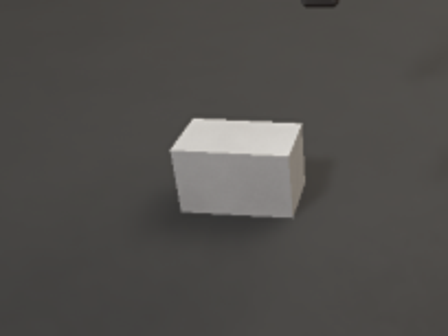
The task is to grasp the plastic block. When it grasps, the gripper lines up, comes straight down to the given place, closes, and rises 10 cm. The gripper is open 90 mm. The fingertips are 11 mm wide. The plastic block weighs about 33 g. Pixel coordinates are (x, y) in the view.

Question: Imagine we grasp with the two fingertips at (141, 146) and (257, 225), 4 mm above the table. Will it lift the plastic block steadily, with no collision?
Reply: No.
